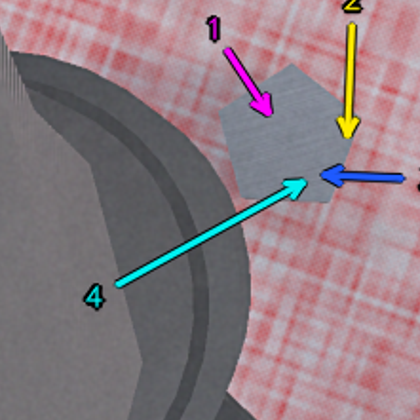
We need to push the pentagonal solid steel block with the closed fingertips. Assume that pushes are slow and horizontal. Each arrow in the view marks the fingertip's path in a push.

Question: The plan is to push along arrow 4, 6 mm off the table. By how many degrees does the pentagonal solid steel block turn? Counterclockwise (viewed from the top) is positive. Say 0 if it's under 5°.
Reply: 28
